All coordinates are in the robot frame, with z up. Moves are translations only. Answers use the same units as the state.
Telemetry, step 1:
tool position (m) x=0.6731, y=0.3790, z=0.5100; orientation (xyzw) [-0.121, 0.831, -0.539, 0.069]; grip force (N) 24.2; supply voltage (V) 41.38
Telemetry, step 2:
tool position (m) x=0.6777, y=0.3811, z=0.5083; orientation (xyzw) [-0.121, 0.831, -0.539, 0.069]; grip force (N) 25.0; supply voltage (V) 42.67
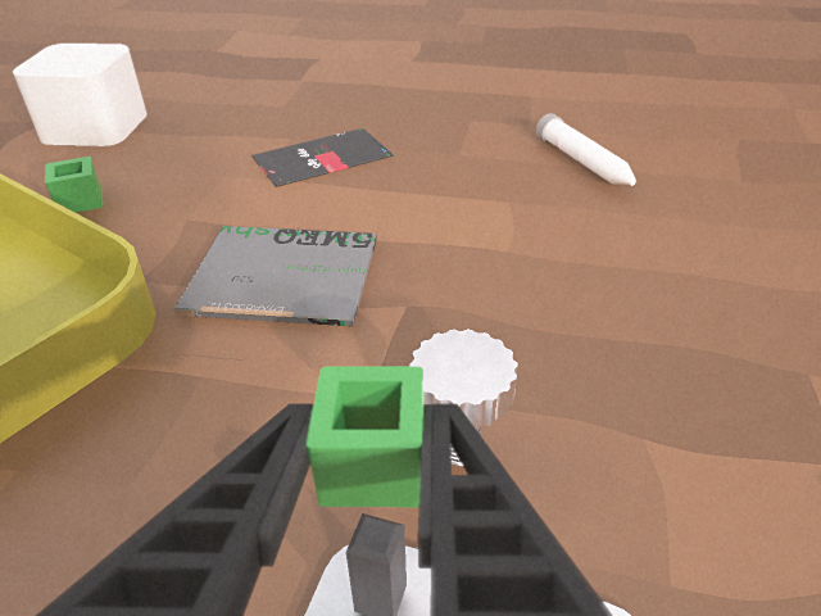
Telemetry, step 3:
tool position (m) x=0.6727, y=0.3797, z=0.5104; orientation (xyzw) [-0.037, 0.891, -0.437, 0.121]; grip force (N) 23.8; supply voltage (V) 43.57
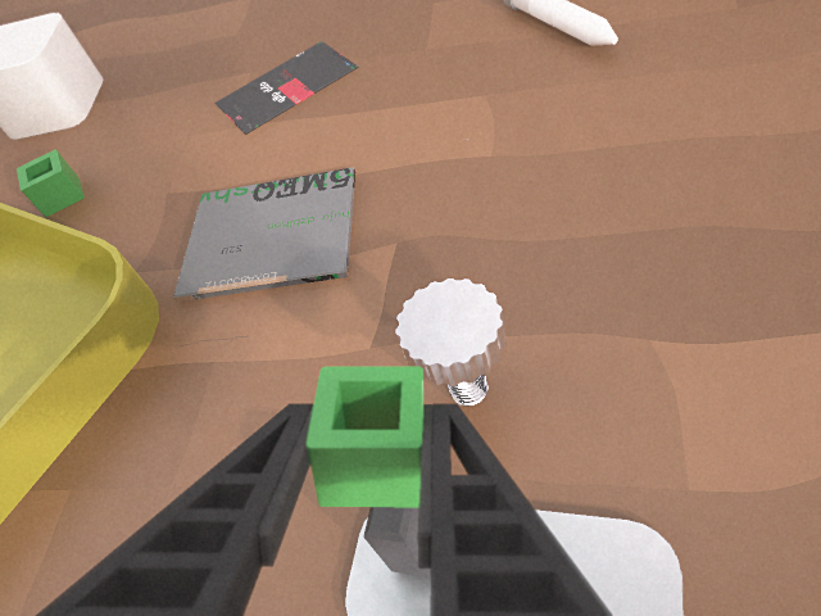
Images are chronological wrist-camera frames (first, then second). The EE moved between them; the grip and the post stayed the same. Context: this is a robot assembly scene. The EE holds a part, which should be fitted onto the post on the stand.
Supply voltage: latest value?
43.57 V
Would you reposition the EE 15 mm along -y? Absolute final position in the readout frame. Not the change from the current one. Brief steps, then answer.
Now at x=0.6727, y=0.3797, z=0.5104
Move by x=0.0000, y=-0.0150, z=0.0000
x: 0.6727 + 0.0000 = 0.6727
y: 0.3797 - 0.0150 = 0.3647
z: 0.5104 + 0.0000 = 0.5104
=> x=0.6727, y=0.3647, z=0.5104
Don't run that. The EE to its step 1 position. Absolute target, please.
x=0.6731, y=0.3790, z=0.5100
